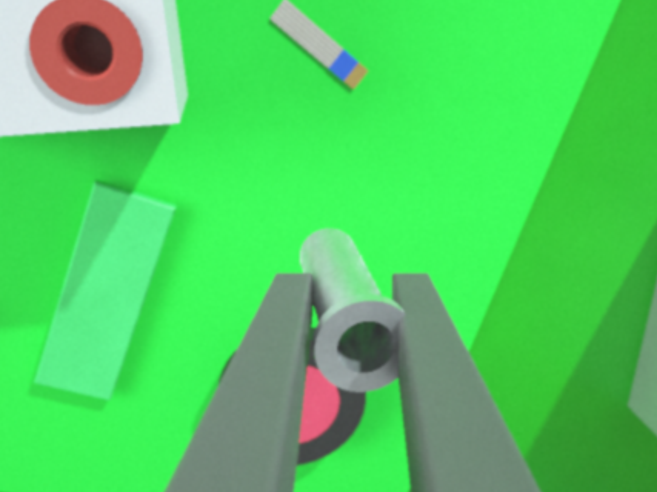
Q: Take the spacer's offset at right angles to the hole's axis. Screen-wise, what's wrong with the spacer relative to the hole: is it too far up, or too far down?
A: It's too far down on the screen.
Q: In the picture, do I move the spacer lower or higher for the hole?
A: Move it higher in the picture.
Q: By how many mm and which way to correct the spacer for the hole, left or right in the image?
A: 44.8 mm left
